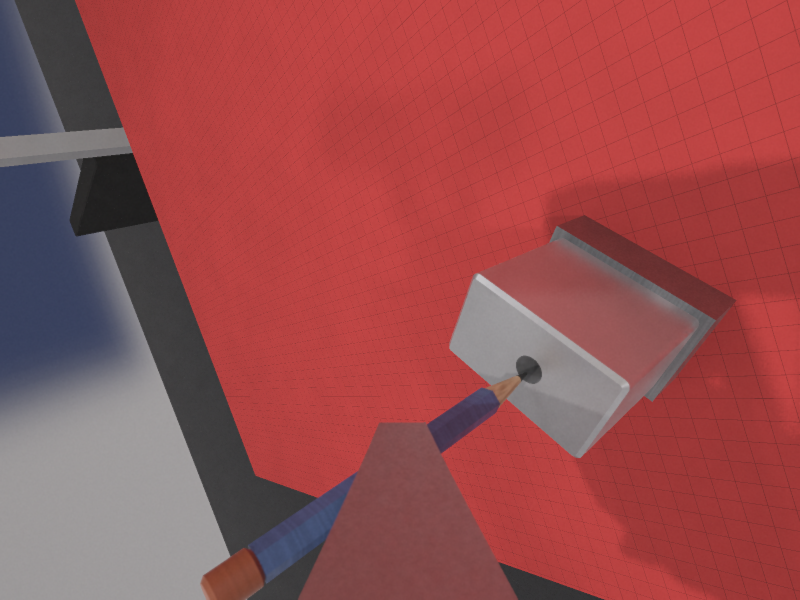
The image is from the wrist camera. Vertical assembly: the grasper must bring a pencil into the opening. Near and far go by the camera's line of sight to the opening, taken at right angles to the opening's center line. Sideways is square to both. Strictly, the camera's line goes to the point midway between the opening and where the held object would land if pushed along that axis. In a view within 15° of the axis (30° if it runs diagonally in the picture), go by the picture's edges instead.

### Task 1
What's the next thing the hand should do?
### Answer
Tilt the pencil's rear end 2 degrees closer to the camera, pivoting on its leading end. Shift the pencil 0.5 mm up in the image. Then push it straight in.
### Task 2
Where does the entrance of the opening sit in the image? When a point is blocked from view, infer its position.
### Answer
[528, 369]
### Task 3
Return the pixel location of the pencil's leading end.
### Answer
[526, 373]
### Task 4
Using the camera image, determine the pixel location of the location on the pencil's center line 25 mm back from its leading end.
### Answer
[478, 407]
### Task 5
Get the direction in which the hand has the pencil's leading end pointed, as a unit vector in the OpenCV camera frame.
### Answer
[0.74, -0.33, 0.59]
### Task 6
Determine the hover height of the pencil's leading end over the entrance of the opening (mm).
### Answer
1.5
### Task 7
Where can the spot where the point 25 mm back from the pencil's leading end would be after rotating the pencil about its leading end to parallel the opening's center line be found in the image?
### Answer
[478, 405]
